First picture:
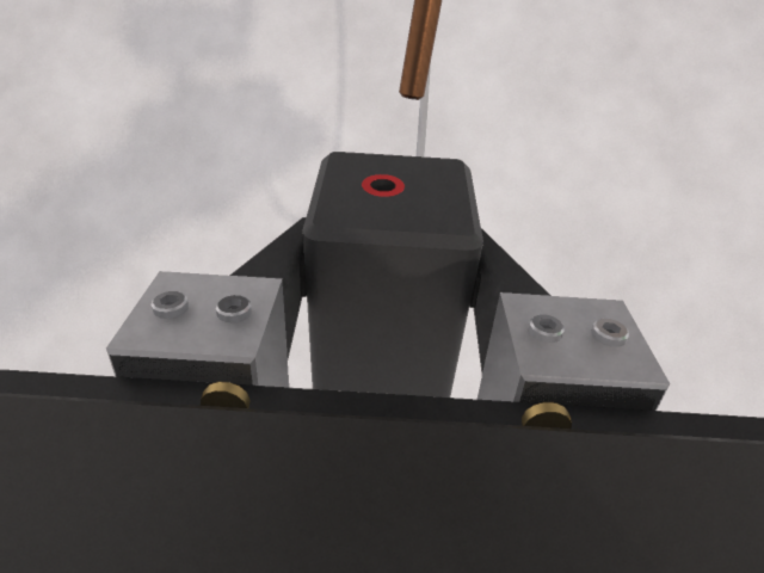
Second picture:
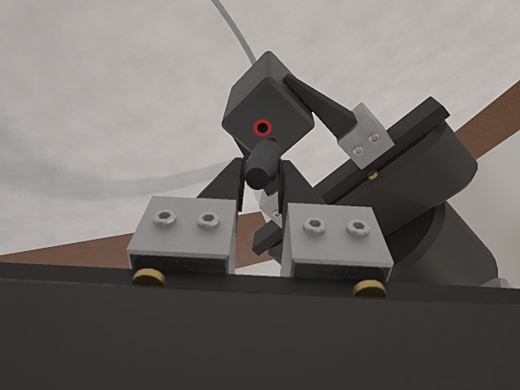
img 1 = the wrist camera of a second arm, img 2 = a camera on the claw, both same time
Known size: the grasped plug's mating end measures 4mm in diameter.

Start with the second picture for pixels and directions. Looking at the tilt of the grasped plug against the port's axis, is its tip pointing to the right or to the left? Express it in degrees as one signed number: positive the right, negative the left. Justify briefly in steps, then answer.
Tip at (271, 142)
30 mm back along its center line: (263, 163)
If it were straight, that would be at (272, 185)
The difference has a component of 9.3 px to the left
At about 3.35 px/mm, that's 9.3 / 3.35 = 2.8 mm
Its back end leans asin(2.8 / 30) = 5° that way, so its tip points to the right
=> 5

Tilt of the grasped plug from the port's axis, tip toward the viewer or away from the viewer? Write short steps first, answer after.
Tip at (271, 142)
30 mm back along its center line: (263, 163)
If it were straight, that would be at (272, 185)
The difference has a component of 20.9 px toward the viewer
At about 2.89 px/mm, that's 20.9 / 2.89 = 7.2 mm
Its back end leans asin(7.2 / 30) = 14° that way, so its tip points away from the viewer
=> away

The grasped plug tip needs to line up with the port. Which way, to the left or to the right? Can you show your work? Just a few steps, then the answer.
Tip at (271, 142), port at (262, 127)
Gap along the axis ≈ 16.6 mm
Pushed straight in, it lands at (271, 125)
Its miss has a component of 9.2 px to the right
Scale that way ≈ 2.43 px/mm
Offset = 9.2 / 2.43 = 3.8 mm
=> left

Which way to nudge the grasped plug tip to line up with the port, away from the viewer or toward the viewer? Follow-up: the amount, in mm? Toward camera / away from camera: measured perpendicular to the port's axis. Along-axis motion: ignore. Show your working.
The second picture: tip at (271, 142), port at (262, 127)
The first picture: tip at (410, 98), port at (383, 185)
Let g be the gap along the axis, d the offset away from the second picture's camera, and s the offset to the right in the second picture
s ≈ 3.8 mm
In the second picture it looks 5.3 mm out along the axis: 0.39 g + 0.92 d - 0.03 s = 5.3
In the first picture it looks 13.5 mm out along the axis: 0.87 g - 0.35 d - 0.36 s = 13.5
Solving: g = 16.6 mm, d = -1.2 mm
=> away, 1.2 mm

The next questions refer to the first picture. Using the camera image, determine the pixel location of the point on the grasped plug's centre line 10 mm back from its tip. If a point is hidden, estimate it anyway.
(423, 27)

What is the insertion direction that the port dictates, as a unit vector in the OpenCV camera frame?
[-0.05, 0.76, 0.65]

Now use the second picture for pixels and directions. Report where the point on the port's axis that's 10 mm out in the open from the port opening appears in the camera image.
(262, 138)

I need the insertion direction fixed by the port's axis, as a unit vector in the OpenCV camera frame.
[0.02, -0.55, 0.83]

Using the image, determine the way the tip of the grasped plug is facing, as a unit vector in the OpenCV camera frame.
[0.11, -0.33, 0.94]

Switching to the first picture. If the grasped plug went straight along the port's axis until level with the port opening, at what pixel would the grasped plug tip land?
(402, 191)

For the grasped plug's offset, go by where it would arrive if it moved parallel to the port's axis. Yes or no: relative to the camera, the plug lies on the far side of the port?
No
